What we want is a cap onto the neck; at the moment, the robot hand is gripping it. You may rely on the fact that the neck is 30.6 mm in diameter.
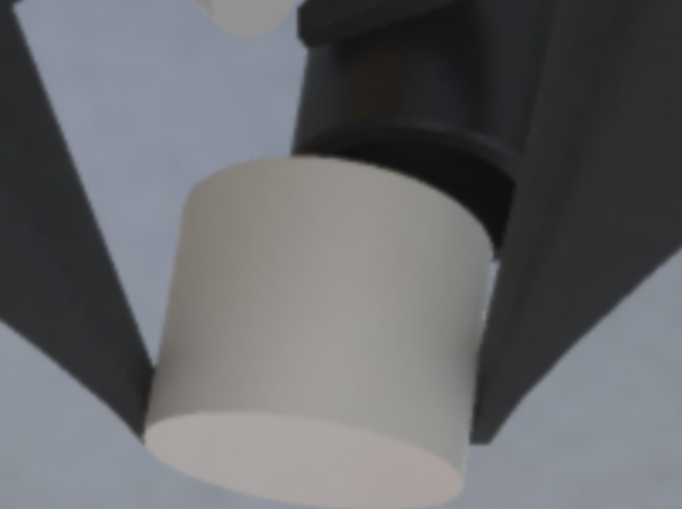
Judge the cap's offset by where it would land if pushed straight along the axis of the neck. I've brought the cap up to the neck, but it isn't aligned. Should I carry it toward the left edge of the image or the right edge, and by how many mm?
The right edge, 8 mm

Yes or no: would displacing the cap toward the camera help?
No

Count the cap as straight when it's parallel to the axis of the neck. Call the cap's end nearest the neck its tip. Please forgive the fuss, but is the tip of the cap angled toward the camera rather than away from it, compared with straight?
Yes

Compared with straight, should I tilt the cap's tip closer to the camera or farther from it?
Farther from the camera.

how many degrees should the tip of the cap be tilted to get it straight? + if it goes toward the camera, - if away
-2°
